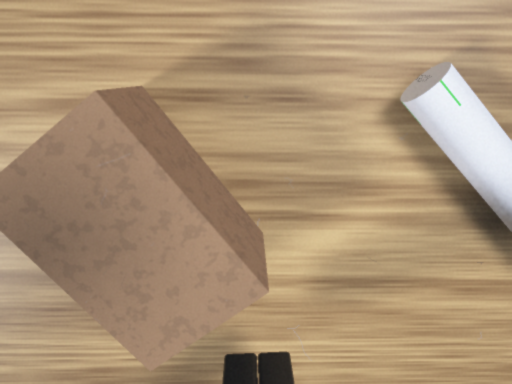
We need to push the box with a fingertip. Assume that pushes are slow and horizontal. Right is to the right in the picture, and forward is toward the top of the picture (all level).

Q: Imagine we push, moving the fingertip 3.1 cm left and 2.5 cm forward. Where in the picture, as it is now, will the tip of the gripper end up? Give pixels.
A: (147, 306)

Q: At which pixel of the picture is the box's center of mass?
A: (145, 219)

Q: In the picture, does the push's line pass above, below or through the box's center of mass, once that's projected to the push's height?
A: Below it

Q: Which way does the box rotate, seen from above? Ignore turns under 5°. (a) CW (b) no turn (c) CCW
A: a
